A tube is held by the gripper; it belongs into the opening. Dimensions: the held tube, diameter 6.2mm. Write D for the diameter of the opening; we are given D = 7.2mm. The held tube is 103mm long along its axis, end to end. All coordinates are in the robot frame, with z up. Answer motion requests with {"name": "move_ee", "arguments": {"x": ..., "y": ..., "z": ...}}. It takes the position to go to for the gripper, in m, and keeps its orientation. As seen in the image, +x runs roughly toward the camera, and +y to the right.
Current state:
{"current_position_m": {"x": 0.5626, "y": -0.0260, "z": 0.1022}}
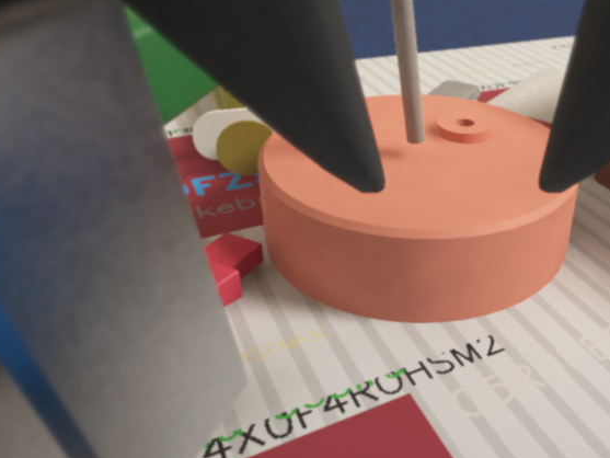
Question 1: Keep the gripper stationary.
{"name": "move_ee", "arguments": {"x": 0.5626, "y": -0.0260, "z": 0.1022}}
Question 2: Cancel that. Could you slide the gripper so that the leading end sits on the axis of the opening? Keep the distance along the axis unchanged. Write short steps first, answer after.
Now at {"x": 0.5626, "y": -0.0260, "z": 0.1022}
Move by {"x": -0.0236, "y": 0.0144, "z": 0.0000}
x: 0.5626 - 0.0236 = 0.5390
y: -0.0260 + 0.0144 = -0.0116
z: 0.1022 + 0.0000 = 0.1022
Answer: {"name": "move_ee", "arguments": {"x": 0.5390, "y": -0.0116, "z": 0.1022}}
